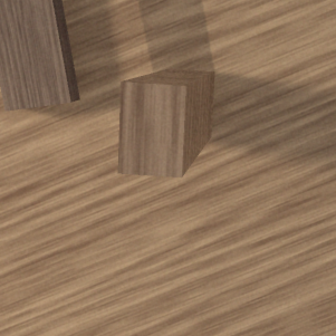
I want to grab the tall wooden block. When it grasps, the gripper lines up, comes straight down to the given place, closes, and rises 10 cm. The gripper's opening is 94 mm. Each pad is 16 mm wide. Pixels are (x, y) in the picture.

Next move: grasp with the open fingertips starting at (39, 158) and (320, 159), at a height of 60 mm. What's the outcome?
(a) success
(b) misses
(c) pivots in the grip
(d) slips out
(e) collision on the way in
a
